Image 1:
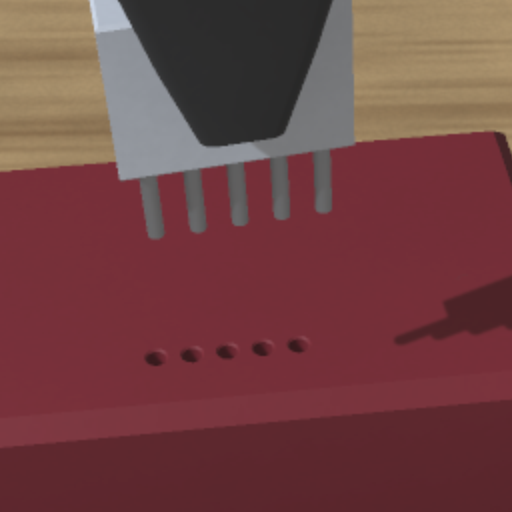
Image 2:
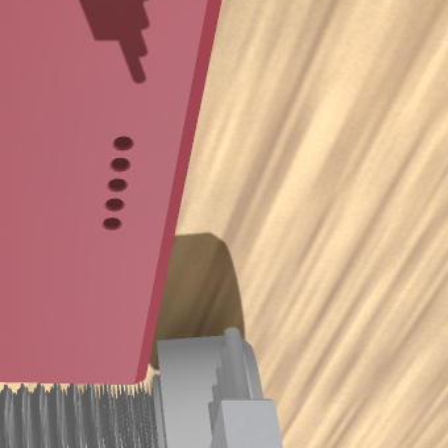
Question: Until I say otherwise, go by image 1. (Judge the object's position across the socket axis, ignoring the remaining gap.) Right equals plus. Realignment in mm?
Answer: -1.6 mm
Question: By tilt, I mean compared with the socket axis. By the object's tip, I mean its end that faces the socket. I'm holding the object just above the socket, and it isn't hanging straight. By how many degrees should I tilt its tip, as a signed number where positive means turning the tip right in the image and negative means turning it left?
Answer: -3°
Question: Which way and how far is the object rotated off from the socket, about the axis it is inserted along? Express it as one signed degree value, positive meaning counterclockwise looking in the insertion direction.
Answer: +3°
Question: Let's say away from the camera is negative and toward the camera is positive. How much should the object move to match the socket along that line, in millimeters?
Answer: -8.5 mm
